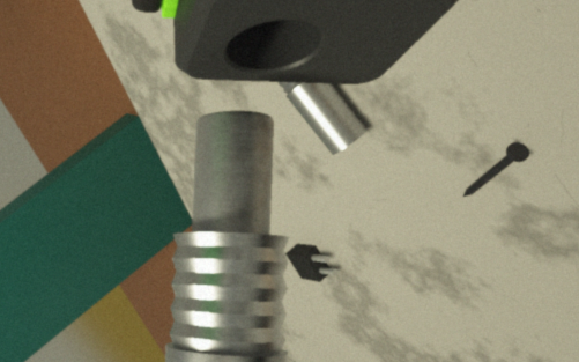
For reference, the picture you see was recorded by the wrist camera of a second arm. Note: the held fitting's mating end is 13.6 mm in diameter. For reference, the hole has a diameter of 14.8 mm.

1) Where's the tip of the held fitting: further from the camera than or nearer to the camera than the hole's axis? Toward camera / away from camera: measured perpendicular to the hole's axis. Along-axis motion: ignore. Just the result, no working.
Further
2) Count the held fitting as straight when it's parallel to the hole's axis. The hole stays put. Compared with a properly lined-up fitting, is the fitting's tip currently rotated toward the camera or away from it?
The tip is rotated 11° toward the camera.
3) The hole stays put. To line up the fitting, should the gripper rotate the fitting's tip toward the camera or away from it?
Rotate the tip 11° away from the camera.
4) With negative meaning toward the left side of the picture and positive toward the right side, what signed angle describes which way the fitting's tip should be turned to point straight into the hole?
-5°
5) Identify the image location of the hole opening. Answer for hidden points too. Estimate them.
(273, 48)
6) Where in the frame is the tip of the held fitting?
(234, 119)
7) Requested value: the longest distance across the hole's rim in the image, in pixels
96 px
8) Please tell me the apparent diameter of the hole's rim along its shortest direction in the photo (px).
48 px
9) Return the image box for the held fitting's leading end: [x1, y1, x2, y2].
[198, 110, 272, 127]
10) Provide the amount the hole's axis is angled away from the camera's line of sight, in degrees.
60°
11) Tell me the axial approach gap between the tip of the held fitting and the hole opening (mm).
6.5 mm
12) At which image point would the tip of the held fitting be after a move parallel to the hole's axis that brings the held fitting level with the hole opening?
(232, 86)
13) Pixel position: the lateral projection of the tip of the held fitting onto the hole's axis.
(275, 85)
